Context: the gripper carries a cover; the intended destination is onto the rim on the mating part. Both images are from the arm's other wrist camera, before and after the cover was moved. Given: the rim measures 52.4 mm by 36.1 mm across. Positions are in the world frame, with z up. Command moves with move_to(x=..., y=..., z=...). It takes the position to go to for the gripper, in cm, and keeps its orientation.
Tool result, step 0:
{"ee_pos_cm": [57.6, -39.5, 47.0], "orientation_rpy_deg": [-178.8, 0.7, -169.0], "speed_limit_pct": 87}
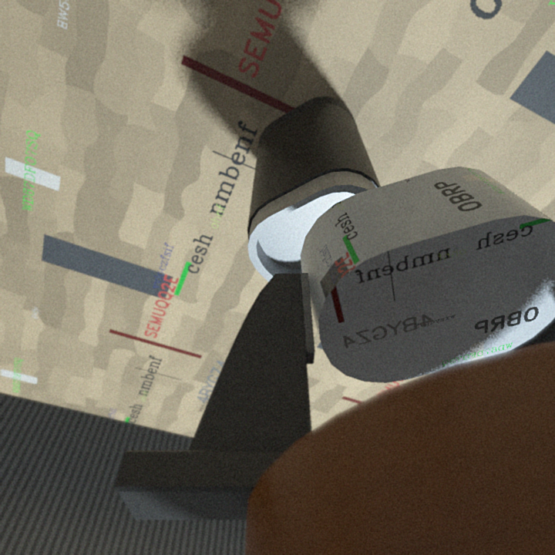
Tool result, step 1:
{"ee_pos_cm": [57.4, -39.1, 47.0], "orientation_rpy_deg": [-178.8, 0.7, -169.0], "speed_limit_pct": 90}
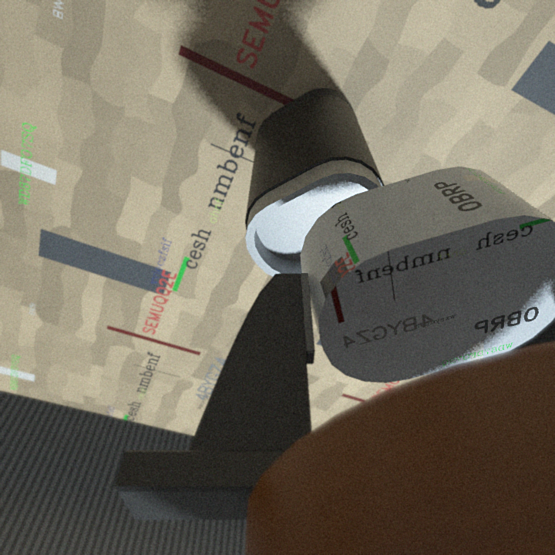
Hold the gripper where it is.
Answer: move_to(x=57.4, y=-39.1, z=47.0)

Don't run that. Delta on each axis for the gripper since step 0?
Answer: [-0.2, 0.4, 0.0]
